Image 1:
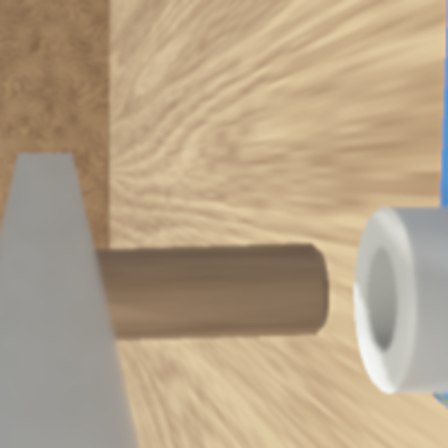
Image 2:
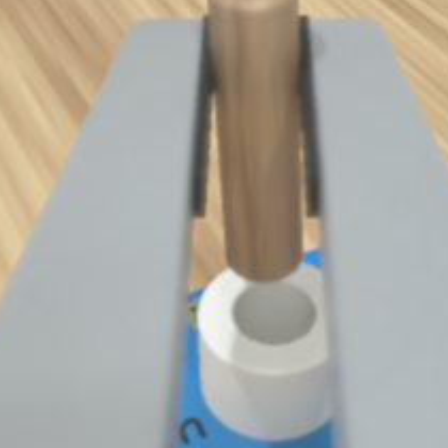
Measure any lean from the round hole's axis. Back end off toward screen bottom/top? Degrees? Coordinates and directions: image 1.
Toward screen bottom, 1.6°
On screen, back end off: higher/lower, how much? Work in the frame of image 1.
Lower, 1.6°
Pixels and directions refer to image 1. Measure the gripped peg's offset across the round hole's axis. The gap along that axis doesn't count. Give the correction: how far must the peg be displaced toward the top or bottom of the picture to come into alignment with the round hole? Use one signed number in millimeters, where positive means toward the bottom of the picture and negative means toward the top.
+0.9 mm
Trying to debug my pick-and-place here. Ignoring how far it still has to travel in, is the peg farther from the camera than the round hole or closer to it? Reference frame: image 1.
Farther
